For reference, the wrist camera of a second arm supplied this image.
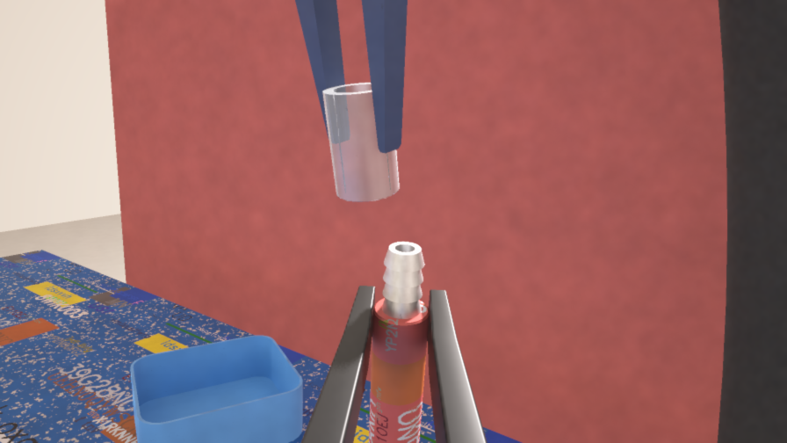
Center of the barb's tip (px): (404, 248)
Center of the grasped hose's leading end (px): (368, 190)
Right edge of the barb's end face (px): (421, 248)
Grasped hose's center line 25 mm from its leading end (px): (358, 105)
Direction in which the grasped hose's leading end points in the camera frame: [0.08, 0.91, 0.40]
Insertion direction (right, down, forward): [-0.04, 0.93, 0.35]
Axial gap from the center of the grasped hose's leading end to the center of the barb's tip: 19.5 mm
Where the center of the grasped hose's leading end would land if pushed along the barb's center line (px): (366, 251)
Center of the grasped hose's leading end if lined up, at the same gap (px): (408, 188)
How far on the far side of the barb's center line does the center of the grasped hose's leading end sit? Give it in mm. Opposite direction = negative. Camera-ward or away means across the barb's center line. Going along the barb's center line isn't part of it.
-3.5
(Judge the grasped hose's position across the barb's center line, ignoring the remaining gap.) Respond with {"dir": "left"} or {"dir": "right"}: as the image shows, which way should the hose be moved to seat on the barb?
{"dir": "right"}
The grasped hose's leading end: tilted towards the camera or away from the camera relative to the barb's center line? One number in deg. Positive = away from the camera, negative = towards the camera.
+3
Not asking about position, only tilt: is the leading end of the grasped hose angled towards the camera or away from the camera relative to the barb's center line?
Away
